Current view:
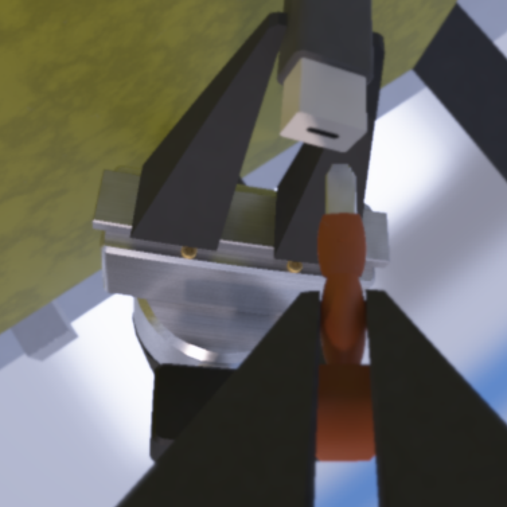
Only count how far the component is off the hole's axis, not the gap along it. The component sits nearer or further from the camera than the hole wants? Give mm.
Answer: Further, 11.5 mm.

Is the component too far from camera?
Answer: Yes

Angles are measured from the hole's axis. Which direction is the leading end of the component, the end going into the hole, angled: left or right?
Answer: left

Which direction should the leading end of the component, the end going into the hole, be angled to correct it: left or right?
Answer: right

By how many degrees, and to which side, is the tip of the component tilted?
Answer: 2° to the left

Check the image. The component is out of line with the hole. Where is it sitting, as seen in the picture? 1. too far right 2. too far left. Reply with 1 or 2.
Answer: 1

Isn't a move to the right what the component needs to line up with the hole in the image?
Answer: No

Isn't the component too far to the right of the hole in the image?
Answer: Yes

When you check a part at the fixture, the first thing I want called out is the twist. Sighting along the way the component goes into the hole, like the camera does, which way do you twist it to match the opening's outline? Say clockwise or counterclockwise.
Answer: clockwise
